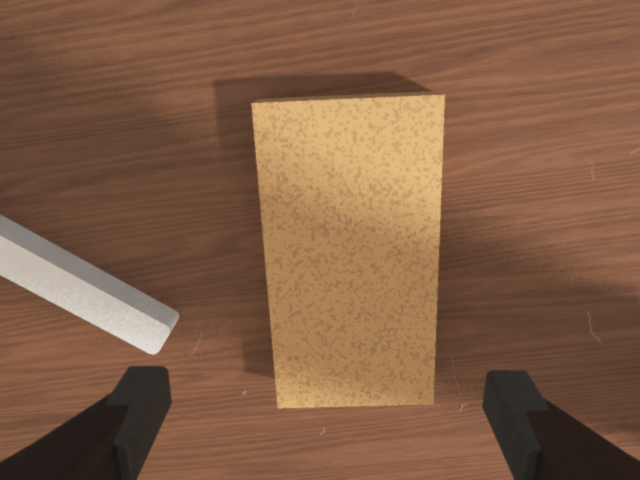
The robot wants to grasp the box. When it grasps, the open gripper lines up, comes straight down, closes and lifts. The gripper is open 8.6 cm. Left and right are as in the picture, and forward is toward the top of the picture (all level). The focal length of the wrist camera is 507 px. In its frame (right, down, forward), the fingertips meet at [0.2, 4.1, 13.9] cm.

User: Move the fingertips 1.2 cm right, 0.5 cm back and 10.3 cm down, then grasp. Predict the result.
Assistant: It's held firmly, and lifts cleanly.
